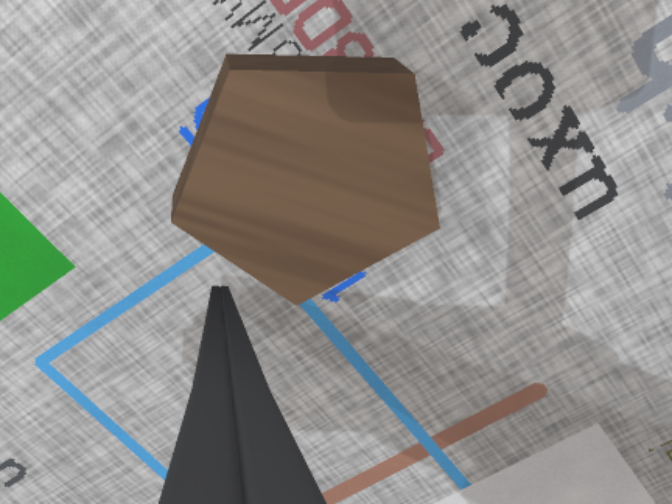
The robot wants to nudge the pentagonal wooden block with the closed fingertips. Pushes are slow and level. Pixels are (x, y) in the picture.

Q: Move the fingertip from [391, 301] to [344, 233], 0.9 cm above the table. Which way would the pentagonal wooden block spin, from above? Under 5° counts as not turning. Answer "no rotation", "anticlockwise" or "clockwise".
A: no rotation
